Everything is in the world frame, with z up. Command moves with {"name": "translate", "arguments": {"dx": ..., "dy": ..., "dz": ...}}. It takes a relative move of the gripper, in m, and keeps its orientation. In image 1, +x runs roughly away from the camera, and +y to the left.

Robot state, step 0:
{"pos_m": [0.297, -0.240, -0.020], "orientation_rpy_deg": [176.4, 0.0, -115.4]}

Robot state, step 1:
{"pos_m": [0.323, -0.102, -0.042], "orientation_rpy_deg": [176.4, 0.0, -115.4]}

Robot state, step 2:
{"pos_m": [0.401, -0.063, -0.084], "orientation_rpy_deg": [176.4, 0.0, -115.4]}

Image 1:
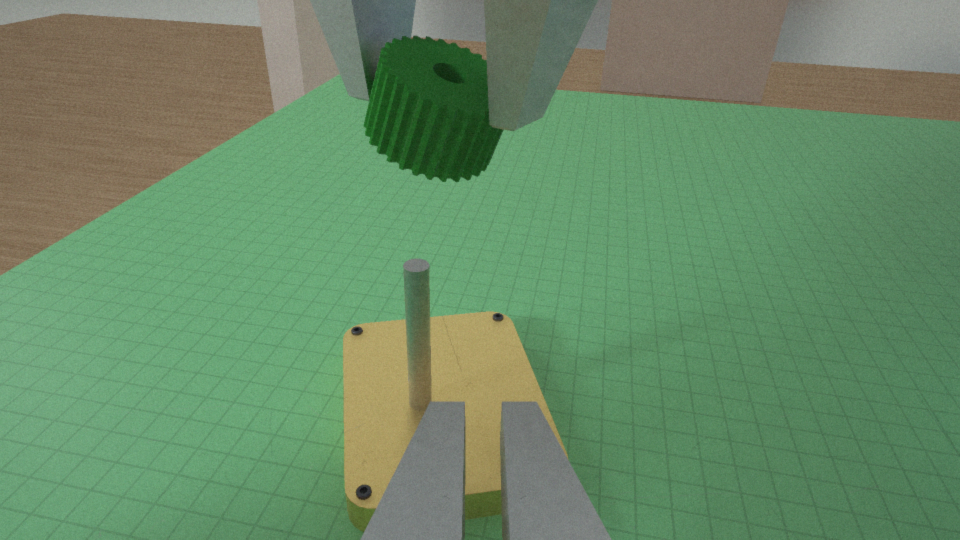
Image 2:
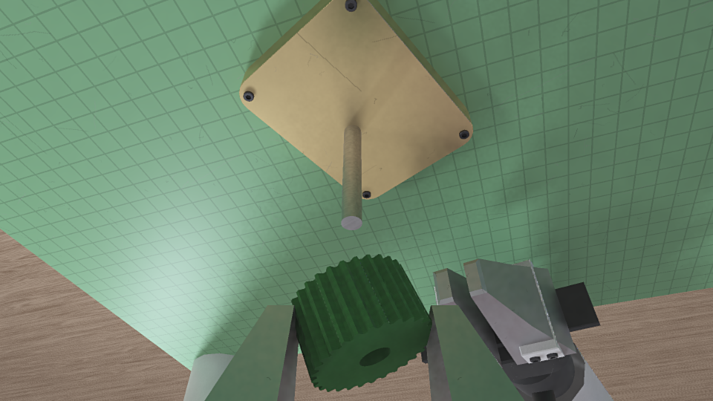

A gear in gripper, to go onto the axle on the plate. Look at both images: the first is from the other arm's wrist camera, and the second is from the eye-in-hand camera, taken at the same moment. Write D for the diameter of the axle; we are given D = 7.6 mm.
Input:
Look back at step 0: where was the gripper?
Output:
[0.297, -0.240, -0.020]
